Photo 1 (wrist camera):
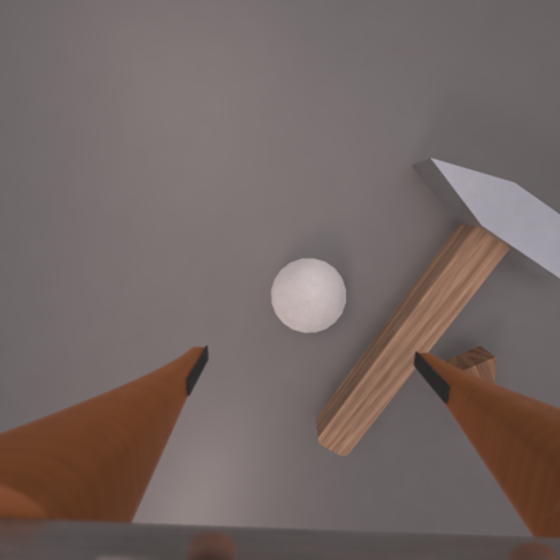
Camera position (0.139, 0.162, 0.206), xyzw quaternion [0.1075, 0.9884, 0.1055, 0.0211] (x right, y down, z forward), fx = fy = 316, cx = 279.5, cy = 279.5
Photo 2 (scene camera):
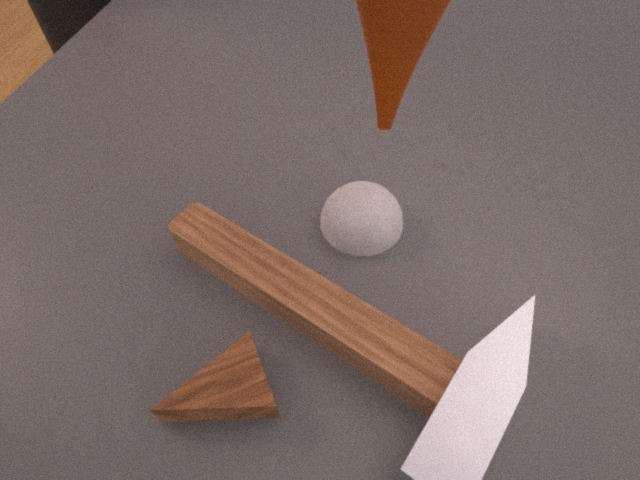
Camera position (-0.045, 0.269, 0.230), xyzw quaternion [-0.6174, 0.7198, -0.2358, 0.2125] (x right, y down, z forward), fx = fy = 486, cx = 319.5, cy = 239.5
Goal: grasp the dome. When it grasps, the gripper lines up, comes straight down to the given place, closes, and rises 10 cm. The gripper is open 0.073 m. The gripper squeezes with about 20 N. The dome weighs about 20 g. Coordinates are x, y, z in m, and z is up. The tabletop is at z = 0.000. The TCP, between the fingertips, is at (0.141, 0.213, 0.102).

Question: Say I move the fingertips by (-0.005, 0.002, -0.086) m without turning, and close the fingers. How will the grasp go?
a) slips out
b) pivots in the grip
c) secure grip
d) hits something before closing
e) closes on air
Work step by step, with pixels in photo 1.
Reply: Open fingertips: (250, 293) and (368, 296)
Their height above the table: 0.016 m
Way in: clear.
The fingers overlap it by 0.009 m from their tips.
They meet a corner or a slope.
That's too steep for friction to hold.
Answer: a
